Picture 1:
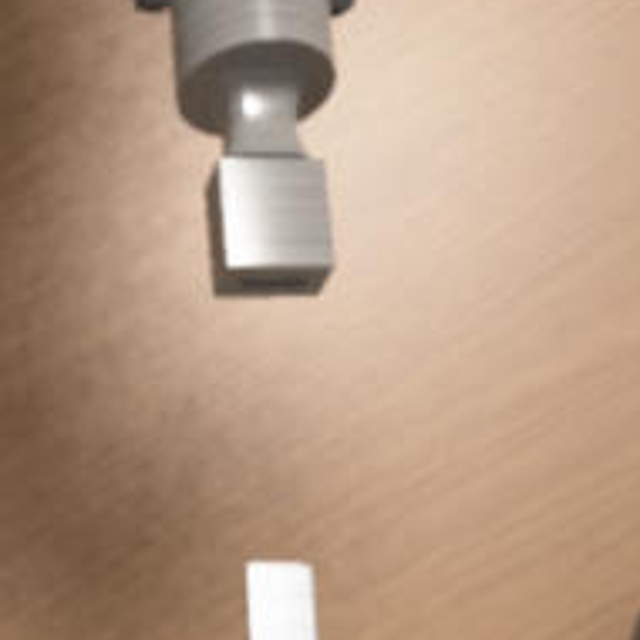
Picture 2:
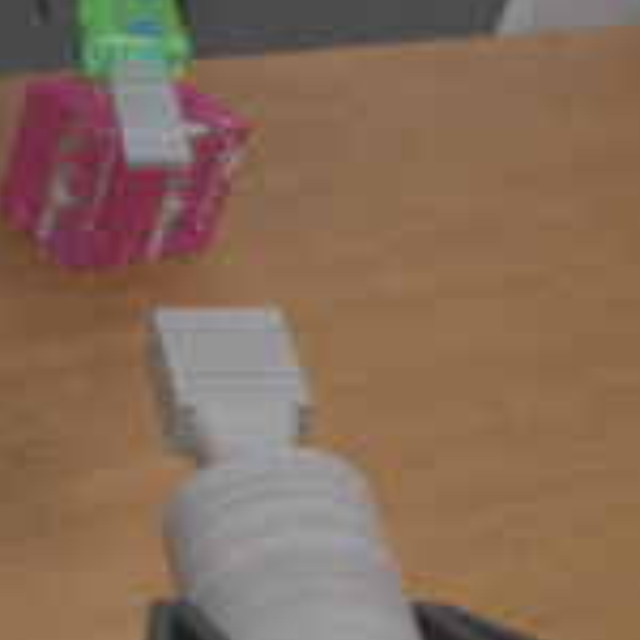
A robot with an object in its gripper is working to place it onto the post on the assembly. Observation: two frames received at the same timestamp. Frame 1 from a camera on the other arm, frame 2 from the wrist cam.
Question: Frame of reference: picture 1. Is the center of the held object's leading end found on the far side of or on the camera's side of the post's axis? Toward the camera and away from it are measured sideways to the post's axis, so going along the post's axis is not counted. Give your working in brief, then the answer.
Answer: Picture 1: leading end at (273, 283), post at (277, 566)
Picture 2: leading end at (211, 332), post at (160, 164)
Let g be the gap along the axis, d the offset away from picture 1's camera, and s the offset to the right in picture 1
s ≈ 1.3 mm
In picture 1 it looks 32.8 mm out along the axis: 0.93 g - 0.36 d = 32.8
In picture 2 it looks 17.4 mm out along the axis: 0.59 g + 0.63 d - 0.5 s = 17.4
Solving: g = 34.0 mm, d = -3.2 mm
Final answer: camera's side

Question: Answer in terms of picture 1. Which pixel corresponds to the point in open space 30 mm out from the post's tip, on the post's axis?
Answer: (264, 328)

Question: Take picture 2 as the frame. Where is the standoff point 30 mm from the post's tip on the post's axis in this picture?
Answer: (201, 333)

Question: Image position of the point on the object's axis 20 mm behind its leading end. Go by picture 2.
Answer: (252, 472)

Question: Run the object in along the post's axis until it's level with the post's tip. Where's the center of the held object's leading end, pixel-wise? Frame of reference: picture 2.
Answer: (162, 139)

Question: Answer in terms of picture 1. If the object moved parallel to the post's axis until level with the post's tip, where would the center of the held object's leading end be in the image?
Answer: (289, 555)

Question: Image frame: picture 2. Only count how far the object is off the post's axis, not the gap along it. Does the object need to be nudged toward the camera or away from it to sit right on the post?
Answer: Away from it

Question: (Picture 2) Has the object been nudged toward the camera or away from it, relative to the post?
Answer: Toward it

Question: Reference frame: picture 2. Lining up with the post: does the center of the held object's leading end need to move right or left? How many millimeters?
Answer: 0.9 mm left

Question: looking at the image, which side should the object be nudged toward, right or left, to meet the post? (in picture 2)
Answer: left
